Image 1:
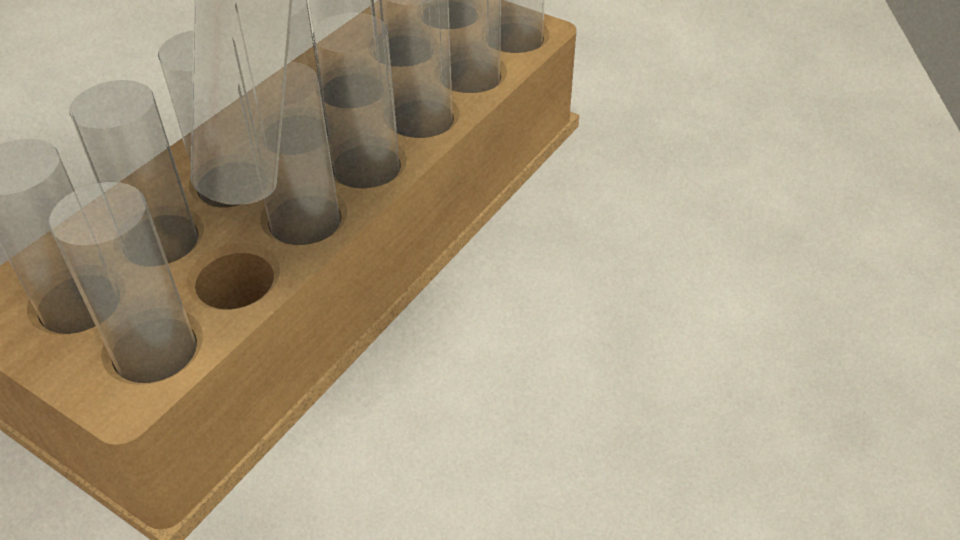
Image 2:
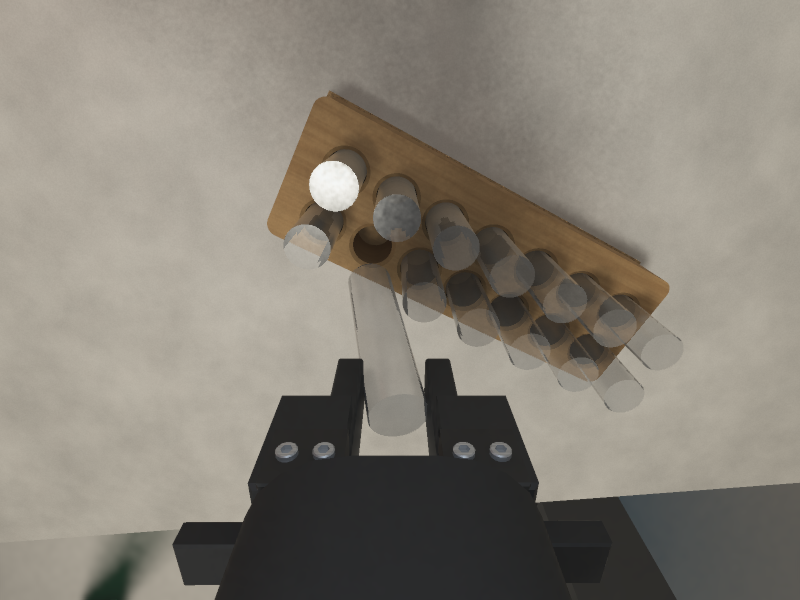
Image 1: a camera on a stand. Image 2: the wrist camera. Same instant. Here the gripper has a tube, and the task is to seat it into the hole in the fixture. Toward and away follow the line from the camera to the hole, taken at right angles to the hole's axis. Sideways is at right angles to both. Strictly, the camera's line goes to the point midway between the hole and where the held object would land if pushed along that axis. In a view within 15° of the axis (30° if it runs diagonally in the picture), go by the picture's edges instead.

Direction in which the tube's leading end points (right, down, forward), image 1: [-0.20, 0.78, 0.60]
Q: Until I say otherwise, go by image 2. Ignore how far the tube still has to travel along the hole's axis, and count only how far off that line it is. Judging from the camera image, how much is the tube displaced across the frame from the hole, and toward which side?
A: 1 mm toward the right
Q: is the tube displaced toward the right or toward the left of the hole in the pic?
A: toward the right
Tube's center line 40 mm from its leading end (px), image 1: [242, 22]
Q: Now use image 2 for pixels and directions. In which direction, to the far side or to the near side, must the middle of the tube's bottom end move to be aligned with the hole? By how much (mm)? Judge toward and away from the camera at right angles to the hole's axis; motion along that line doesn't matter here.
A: Near side, 7 mm
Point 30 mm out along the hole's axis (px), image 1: [207, 187]
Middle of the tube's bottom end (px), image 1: [234, 183]
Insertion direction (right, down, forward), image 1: [0.01, 0.70, 0.72]
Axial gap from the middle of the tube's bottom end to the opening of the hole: 32 mm
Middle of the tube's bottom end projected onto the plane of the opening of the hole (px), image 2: [372, 258]
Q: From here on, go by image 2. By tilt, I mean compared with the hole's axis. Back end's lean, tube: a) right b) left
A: a
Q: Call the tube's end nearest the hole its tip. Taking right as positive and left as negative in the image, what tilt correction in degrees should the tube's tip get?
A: 11°
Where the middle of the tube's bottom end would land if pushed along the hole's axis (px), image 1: [258, 277]
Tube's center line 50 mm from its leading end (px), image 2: [385, 354]
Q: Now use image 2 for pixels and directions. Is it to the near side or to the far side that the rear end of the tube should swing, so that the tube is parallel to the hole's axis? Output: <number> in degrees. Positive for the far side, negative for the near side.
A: -10
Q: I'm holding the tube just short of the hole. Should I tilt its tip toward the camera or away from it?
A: Away from the camera.
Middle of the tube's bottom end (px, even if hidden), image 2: [369, 281]
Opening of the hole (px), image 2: [372, 246]
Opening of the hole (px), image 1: [233, 275]
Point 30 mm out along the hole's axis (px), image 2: [369, 265]
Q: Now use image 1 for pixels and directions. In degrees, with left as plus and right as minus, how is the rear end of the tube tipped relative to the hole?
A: -14°
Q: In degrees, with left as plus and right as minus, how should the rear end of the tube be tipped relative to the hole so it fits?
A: +14°
